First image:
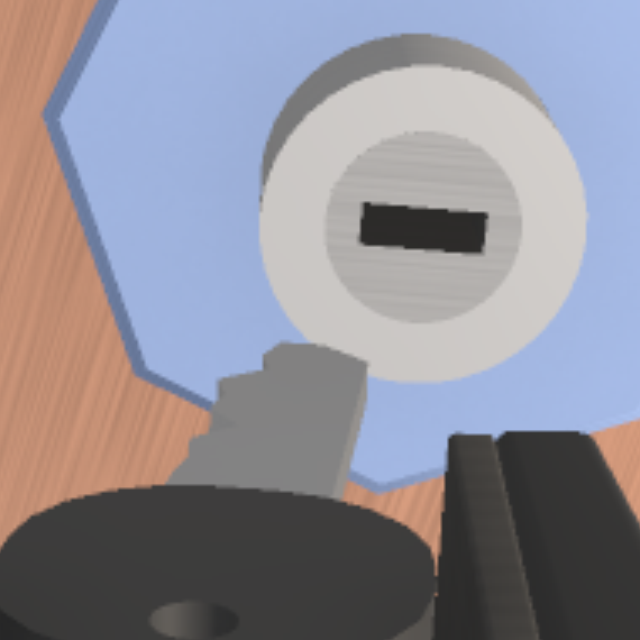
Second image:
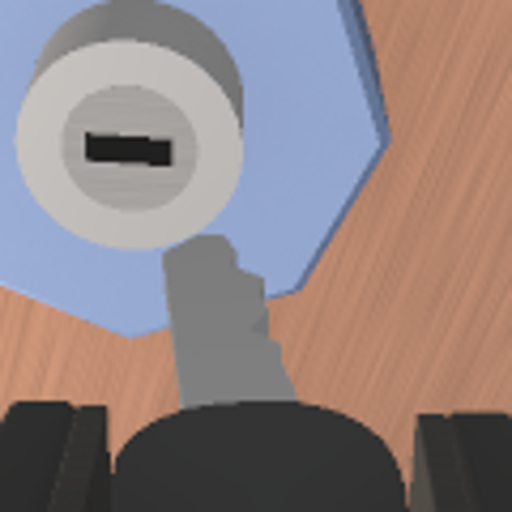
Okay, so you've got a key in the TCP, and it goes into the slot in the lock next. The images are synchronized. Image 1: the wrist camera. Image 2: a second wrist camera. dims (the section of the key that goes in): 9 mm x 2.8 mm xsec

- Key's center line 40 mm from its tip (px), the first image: (207, 620)
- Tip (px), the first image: (301, 364)
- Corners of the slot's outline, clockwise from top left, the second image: (86, 132), (173, 139), (172, 167), (85, 160)

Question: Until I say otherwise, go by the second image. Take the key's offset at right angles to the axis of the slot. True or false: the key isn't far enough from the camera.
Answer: True

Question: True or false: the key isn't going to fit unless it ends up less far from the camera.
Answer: False
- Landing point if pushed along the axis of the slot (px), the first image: (296, 253)
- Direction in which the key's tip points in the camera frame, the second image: [-0.14, -0.57, 0.81]
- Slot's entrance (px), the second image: (129, 150)
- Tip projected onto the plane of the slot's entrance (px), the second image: (216, 133)

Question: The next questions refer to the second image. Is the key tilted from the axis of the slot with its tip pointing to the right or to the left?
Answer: Left

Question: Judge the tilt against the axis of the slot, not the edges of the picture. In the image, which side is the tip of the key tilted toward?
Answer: Left
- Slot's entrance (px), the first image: (423, 228)
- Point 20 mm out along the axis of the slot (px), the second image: (114, 235)

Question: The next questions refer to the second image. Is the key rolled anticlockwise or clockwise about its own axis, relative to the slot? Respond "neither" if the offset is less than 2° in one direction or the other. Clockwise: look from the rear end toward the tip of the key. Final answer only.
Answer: Anticlockwise

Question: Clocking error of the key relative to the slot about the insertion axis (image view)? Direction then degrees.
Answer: CCW 3 deg
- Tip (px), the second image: (209, 248)
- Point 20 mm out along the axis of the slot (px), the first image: (443, 306)
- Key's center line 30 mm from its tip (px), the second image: (245, 440)

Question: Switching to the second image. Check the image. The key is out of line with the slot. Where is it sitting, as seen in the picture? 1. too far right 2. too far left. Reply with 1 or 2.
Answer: 1

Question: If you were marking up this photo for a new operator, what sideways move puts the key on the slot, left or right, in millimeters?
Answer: Left, 9.1 mm
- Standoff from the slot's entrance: 26.4 mm

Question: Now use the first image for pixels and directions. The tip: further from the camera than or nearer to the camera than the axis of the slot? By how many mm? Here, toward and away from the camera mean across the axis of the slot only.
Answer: Further, 0.4 mm
